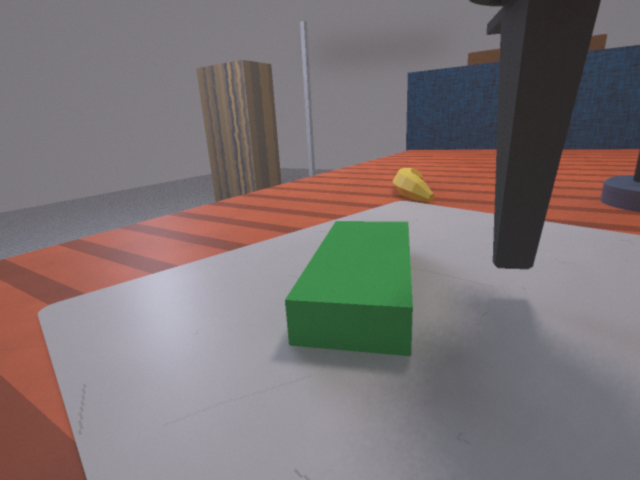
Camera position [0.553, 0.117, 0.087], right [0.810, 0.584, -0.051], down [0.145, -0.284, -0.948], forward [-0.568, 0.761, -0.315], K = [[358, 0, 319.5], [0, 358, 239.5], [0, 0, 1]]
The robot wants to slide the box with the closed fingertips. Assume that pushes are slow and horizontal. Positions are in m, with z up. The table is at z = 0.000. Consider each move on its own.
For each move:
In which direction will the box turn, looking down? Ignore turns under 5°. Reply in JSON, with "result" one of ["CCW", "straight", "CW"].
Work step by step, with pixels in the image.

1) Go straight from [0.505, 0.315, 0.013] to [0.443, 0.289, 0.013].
Center of mass: [362, 269]
Path: [462, 251] to [344, 248]
Looking along the push, its line passes 0.023 m right of the center of mass.
Pushing on the right turns it counterclockwise.
Answer: {"result": "CCW"}

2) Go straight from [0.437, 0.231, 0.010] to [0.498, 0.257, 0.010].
Center of mass: [362, 269]
Path: [271, 288] to [410, 295]
Looking along the push, its line passes 0.027 m right of the center of mass.
Pushing on the right turns it counterclockwise.
Answer: {"result": "CCW"}
